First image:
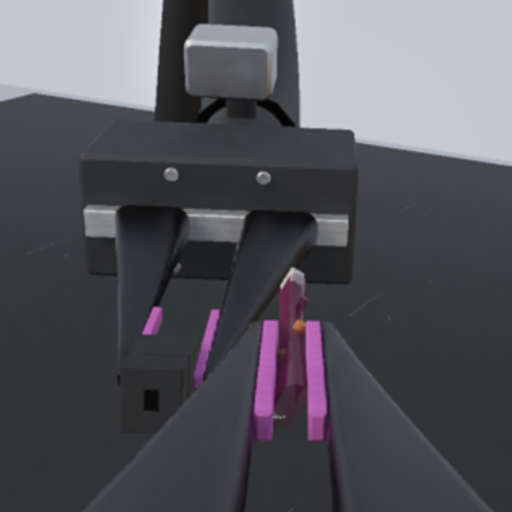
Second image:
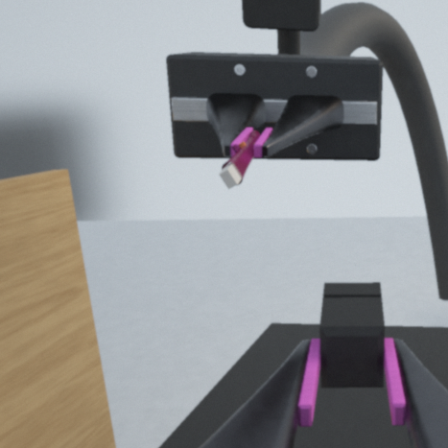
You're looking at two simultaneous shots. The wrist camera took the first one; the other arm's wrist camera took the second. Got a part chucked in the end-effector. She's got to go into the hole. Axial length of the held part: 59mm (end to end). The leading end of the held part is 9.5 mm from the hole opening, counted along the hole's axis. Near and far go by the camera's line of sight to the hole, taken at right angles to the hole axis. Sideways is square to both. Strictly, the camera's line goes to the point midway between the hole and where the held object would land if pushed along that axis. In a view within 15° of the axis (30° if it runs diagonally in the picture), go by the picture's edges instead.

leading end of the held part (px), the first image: (292, 279)
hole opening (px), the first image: (151, 400)
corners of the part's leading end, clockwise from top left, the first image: (292, 267), (303, 273), (292, 291), (281, 285)
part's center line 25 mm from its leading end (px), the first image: (291, 320)
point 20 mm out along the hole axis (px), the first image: (130, 441)
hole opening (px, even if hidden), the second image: (352, 309)
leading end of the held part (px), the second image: (228, 179)
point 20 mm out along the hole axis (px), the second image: (352, 276)
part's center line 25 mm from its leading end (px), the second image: (242, 159)
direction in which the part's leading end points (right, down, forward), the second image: [0.07, 0.31, -0.95]
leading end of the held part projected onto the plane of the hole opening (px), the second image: (220, 190)
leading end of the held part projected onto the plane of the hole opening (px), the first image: (294, 268)
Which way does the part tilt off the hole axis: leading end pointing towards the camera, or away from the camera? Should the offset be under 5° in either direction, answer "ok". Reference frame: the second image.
ok
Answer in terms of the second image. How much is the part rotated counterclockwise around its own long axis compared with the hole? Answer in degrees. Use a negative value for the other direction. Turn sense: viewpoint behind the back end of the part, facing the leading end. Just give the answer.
-29
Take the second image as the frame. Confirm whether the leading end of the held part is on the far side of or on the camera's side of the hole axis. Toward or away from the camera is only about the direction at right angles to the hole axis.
camera's side
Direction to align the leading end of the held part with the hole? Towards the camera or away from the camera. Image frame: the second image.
away
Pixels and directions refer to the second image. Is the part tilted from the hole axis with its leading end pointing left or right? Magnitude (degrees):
1° right
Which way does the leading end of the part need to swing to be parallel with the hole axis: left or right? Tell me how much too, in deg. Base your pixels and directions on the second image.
1° left
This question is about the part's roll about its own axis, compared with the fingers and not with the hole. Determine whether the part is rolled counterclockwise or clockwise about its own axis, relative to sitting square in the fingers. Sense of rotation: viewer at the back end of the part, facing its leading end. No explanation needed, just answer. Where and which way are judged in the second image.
clockwise
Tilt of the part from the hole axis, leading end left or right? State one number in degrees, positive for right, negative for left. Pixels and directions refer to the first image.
-3
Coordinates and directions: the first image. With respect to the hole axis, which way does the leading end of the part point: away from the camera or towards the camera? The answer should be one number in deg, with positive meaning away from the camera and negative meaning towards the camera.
-1
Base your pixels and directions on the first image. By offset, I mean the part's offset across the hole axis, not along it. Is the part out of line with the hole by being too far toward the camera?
Yes
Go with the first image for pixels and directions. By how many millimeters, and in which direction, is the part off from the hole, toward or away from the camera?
41.8 mm toward the camera
